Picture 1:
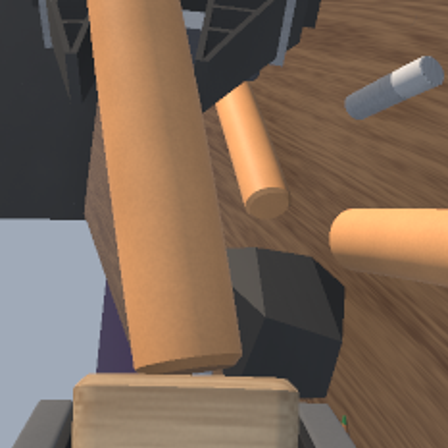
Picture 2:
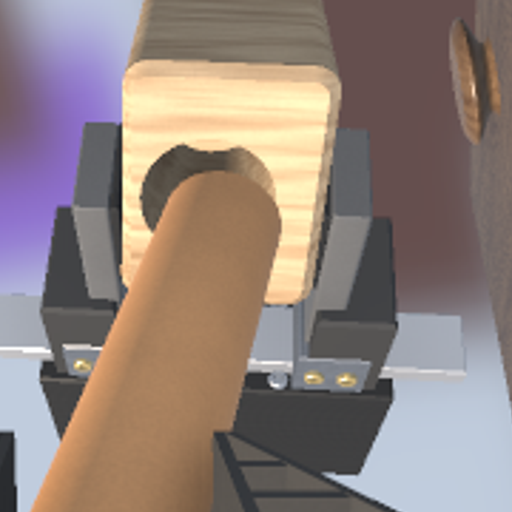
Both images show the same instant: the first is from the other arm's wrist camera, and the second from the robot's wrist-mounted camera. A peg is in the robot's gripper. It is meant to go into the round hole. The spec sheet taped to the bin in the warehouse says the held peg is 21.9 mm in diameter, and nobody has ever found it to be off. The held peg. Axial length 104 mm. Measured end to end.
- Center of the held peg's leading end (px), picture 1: [189, 371]
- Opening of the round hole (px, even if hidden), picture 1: [173, 386]
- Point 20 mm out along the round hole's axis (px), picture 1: [175, 290]
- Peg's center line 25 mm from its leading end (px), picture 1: [172, 252]
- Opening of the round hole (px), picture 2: [207, 201]
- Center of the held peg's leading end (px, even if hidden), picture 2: [224, 217]
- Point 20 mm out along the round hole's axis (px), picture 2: [204, 258]
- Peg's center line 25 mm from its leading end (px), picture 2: [197, 297]
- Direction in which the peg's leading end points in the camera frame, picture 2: [0.27, -0.61, 0.75]
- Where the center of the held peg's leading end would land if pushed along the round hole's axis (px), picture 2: [224, 209]
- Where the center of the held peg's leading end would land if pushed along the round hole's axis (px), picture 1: [189, 386]
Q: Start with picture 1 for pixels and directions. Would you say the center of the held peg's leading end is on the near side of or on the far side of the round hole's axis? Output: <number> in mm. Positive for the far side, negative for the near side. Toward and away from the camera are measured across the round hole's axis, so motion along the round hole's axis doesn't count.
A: -1.7
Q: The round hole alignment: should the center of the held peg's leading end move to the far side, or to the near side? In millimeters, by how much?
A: 1.7 mm to the far side
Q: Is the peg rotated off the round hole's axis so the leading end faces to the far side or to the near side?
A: Far side
